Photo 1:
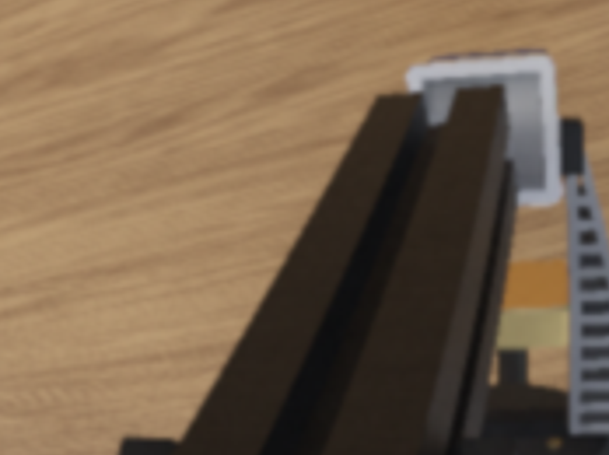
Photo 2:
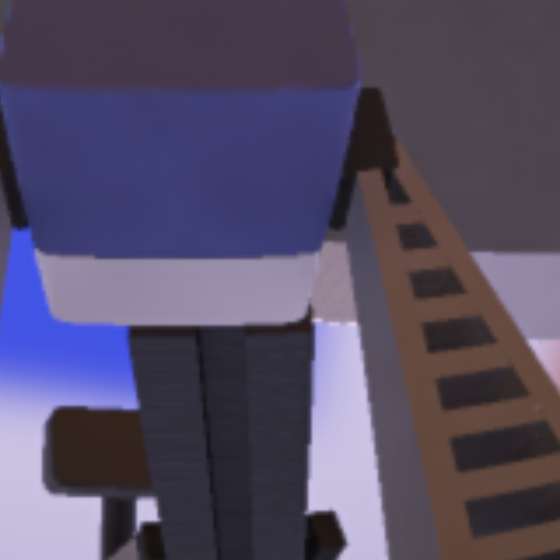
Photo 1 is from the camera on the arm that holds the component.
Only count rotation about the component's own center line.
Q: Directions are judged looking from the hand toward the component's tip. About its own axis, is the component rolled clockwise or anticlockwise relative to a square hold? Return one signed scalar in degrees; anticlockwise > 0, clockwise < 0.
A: 11.8
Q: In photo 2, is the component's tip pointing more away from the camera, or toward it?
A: Toward
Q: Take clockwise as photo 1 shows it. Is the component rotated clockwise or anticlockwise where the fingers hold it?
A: Anticlockwise
